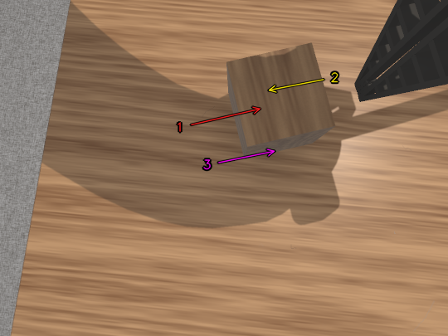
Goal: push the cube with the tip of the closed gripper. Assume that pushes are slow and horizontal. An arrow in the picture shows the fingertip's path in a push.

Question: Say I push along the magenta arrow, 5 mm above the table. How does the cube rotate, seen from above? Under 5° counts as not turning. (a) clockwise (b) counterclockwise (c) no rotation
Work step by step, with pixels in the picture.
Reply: The push goes from (218, 162) to (274, 151).
In the picture, it goes mostly right.
The center of mass is at (274, 107). Projected to the push's height, it's at (270, 116).
The push's line passes below the center of mass.
Pushing right, below the center of mass, turns it counterclockwise.
Answer: b
